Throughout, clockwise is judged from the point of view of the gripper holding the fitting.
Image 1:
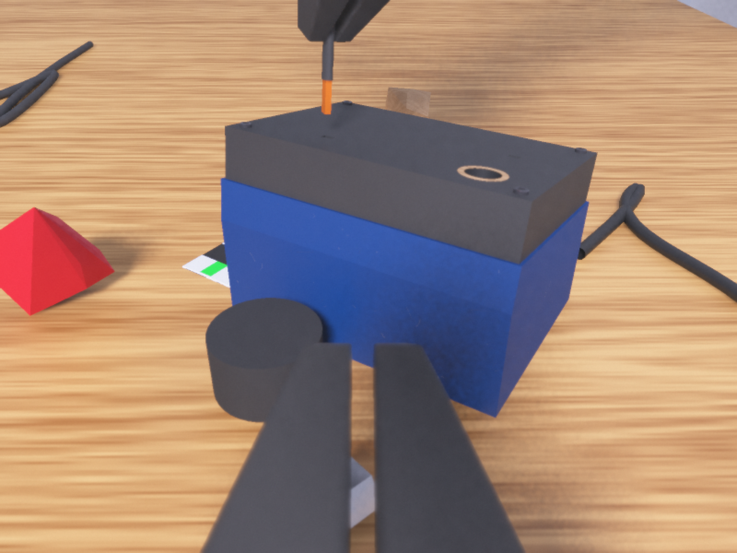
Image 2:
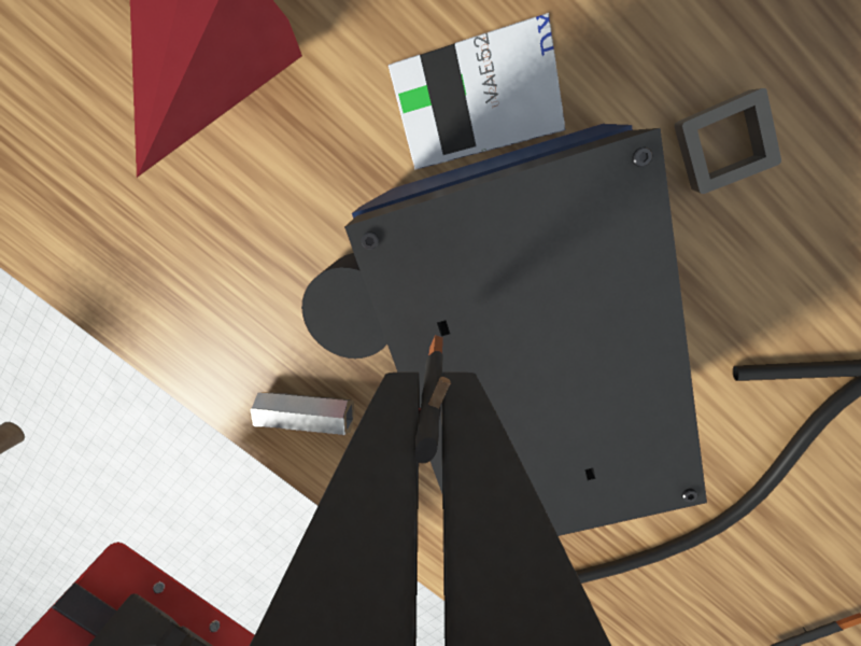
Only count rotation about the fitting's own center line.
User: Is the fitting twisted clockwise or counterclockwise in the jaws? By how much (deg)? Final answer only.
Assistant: clockwise, 21 degrees
